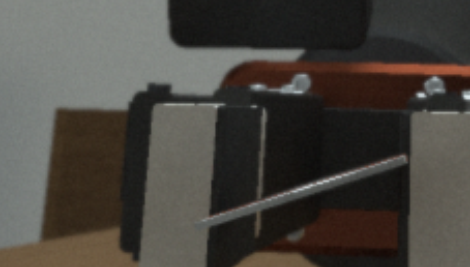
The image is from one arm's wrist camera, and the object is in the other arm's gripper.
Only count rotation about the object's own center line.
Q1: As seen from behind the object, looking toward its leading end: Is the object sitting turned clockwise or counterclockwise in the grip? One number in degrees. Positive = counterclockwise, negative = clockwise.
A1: -19

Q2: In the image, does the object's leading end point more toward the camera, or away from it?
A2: toward

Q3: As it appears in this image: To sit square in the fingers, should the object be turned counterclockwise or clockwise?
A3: clockwise

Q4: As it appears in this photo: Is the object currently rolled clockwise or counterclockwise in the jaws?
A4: counterclockwise
